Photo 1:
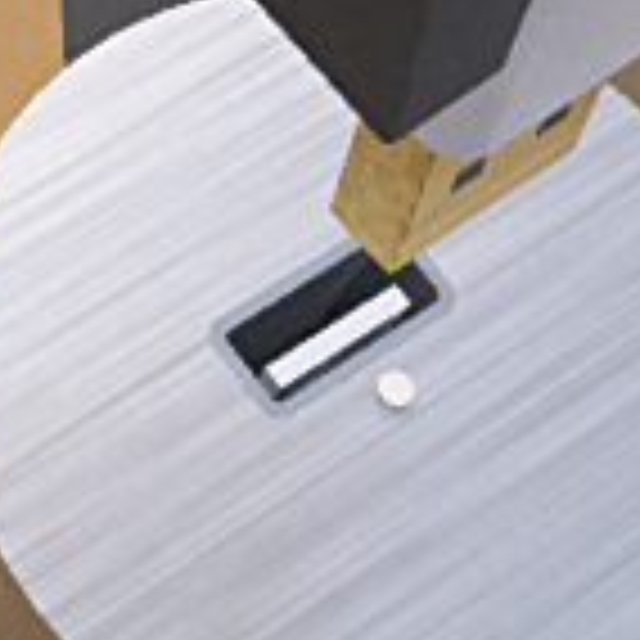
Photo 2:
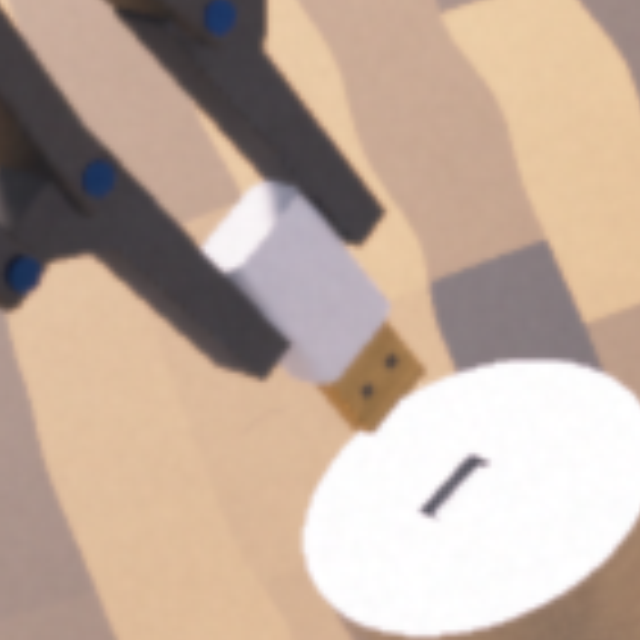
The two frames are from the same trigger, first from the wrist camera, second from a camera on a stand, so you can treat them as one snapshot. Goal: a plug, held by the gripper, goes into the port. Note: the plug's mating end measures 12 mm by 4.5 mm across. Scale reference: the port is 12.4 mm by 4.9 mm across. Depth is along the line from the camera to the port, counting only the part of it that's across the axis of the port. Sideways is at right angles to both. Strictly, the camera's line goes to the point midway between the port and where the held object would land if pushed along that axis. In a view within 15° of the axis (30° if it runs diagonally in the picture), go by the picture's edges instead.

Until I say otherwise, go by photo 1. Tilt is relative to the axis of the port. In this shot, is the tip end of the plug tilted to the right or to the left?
It's tilted to the right.
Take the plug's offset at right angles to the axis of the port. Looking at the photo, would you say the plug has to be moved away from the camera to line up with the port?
Yes
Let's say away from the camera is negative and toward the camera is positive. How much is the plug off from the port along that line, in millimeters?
+3.2 mm
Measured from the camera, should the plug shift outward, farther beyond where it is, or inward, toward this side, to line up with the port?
Outward
